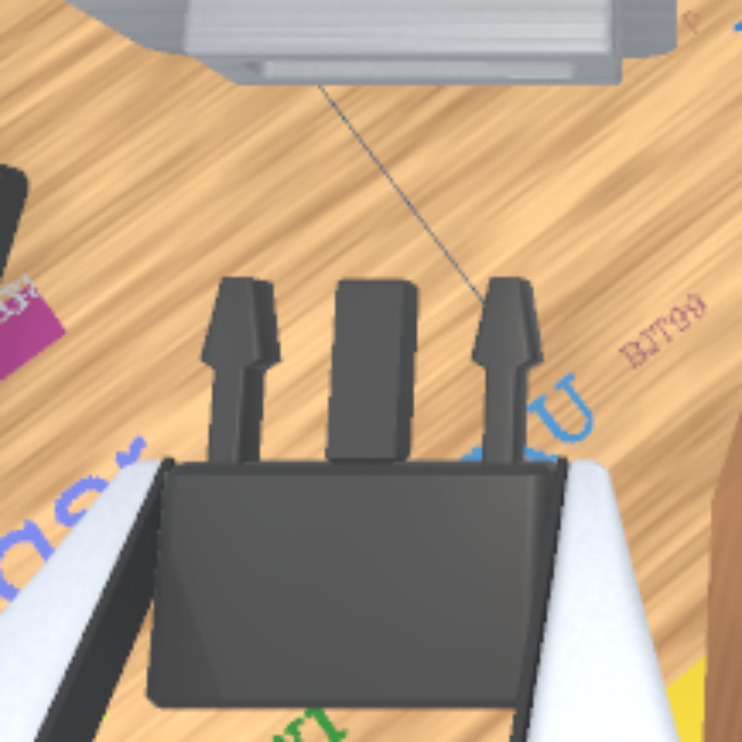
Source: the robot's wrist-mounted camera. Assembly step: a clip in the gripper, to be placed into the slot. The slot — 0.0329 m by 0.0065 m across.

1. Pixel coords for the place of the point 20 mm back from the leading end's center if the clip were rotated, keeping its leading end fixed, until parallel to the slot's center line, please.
(369, 493)
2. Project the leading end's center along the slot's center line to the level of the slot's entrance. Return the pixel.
(389, 63)
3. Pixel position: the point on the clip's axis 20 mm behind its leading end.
(366, 493)
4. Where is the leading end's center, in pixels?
(379, 280)
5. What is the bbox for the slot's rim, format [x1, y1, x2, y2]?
[237, 61, 580, 77]
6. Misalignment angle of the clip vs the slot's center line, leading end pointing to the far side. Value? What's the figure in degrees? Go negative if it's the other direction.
1
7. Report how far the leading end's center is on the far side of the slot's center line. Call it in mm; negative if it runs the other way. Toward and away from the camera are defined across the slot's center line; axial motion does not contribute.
-2
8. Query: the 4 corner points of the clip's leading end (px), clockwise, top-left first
(218, 277), (521, 277), (532, 283), (242, 283)
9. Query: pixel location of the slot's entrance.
(414, 70)
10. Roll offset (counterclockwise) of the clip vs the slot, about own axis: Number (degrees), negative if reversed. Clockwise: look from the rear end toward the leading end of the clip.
3
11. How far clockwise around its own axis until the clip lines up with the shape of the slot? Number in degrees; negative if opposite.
3
